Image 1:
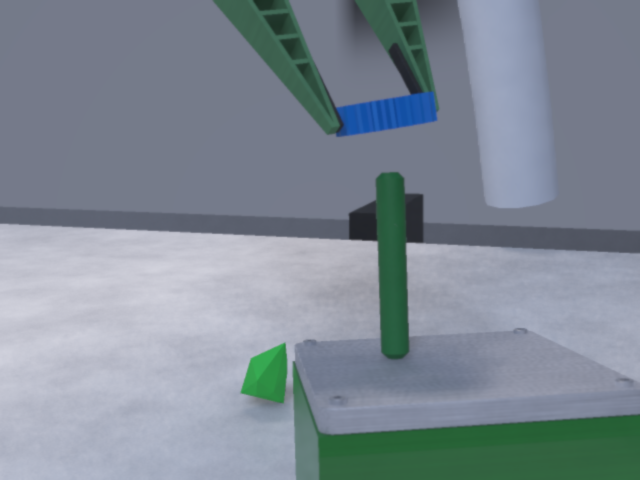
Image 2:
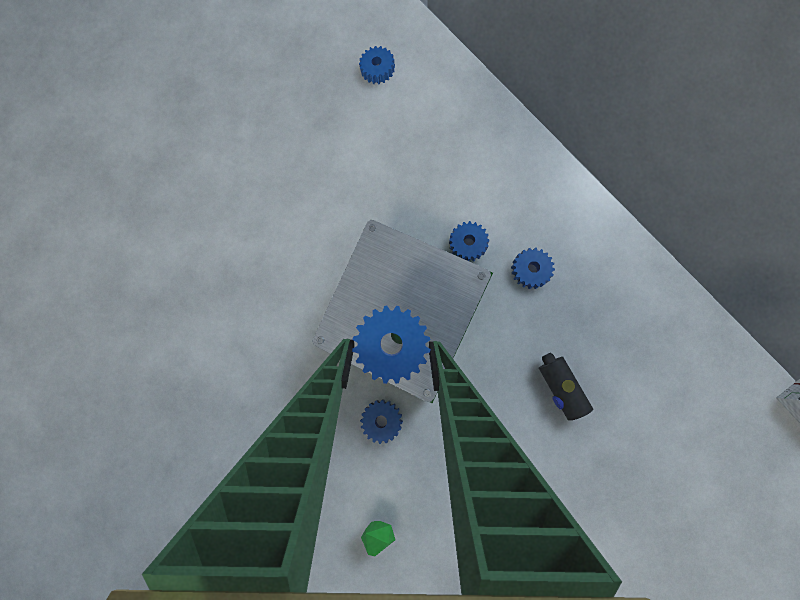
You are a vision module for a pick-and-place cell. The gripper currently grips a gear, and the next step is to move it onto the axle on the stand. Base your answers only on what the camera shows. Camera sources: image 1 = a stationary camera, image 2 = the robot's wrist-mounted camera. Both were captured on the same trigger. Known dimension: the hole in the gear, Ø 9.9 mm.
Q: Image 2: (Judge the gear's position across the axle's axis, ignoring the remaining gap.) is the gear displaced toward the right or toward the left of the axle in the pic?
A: toward the left
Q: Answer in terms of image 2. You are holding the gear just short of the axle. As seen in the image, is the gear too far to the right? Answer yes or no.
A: No
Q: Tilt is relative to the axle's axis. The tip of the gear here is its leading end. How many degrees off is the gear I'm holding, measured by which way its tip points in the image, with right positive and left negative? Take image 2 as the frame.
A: -8.5°
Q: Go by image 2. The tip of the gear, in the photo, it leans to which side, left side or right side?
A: left
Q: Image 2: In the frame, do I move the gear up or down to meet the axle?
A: up
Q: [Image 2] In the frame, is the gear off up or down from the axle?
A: down
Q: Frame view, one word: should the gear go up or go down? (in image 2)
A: up
